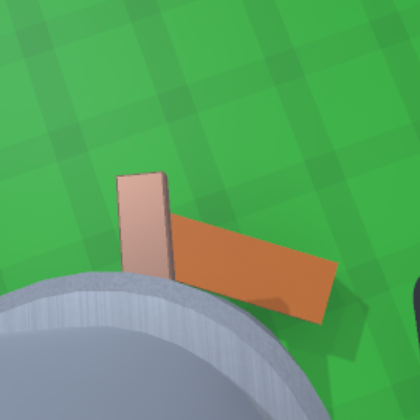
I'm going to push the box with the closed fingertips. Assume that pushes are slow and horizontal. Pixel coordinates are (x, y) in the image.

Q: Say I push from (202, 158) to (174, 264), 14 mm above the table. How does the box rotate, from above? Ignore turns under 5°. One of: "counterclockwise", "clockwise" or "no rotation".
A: counterclockwise
